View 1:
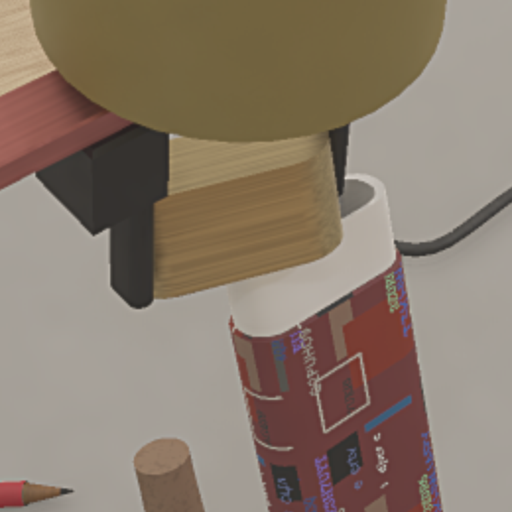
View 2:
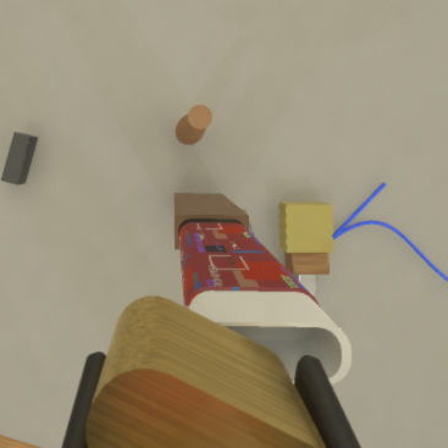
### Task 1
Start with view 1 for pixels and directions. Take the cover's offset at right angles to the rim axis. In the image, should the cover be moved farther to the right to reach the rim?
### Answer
Yes
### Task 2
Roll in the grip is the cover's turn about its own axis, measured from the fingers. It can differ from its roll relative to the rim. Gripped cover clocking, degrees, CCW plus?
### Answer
-26°
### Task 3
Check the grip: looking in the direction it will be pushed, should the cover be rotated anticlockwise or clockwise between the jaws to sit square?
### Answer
It should be rotated anticlockwise between the jaws.
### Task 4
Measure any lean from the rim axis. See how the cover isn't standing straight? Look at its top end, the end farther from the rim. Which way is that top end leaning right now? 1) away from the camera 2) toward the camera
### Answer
2
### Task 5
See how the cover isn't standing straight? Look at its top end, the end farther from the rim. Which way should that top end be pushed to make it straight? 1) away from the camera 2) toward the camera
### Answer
1
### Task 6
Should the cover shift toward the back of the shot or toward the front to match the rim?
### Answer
Toward the back
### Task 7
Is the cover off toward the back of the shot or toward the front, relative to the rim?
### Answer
Toward the front
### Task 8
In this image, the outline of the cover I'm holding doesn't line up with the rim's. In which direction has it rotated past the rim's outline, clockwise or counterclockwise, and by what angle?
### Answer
Clockwise, 26°.
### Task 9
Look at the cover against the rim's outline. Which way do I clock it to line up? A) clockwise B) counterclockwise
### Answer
B
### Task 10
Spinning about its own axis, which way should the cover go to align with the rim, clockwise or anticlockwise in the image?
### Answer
It should go anticlockwise.
